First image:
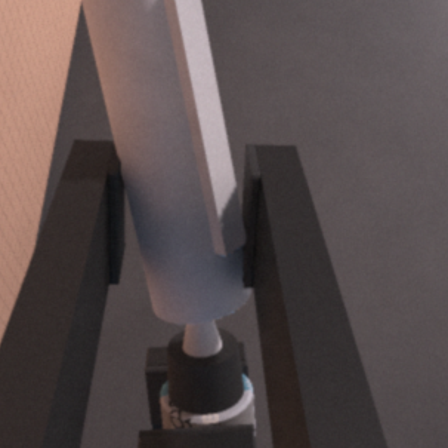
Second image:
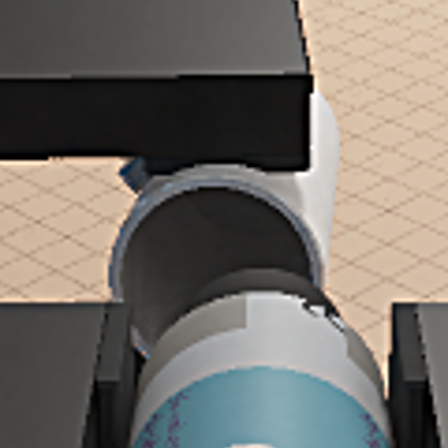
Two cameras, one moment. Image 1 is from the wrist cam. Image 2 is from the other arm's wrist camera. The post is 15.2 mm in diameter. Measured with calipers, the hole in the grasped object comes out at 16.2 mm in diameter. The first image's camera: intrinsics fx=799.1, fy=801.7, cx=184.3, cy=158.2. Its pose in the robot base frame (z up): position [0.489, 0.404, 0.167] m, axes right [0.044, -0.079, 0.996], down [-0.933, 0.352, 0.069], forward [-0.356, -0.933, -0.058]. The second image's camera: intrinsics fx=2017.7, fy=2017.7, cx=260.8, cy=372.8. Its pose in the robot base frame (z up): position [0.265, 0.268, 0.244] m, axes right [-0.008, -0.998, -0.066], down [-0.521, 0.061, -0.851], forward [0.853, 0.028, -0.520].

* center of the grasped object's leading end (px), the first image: (202, 299)
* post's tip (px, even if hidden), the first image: (199, 314)
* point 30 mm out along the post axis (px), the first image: (187, 167)
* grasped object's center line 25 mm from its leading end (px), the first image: (175, 172)
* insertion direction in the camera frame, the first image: [0.08, 0.93, 0.35]
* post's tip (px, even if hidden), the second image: (261, 315)
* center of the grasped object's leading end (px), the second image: (216, 281)
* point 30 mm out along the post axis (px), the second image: (261, 193)
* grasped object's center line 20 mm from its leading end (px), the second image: (233, 225)
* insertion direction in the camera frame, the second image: [0.00, 0.41, -0.91]
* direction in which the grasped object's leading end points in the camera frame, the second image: [-0.06, 0.30, -0.95]
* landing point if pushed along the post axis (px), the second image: (214, 306)
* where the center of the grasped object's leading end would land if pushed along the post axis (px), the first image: (204, 325)
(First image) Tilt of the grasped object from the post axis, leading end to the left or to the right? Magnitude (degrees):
7° right
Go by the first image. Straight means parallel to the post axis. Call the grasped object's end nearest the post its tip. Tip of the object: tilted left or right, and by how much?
Right by 7°
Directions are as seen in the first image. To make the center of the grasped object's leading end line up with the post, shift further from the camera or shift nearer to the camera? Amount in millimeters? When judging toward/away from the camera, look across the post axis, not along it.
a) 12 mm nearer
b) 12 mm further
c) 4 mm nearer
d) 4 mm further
d
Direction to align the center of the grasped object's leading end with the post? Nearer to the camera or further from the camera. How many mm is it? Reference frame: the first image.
4 mm further
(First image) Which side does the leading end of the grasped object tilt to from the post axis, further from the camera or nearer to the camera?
nearer
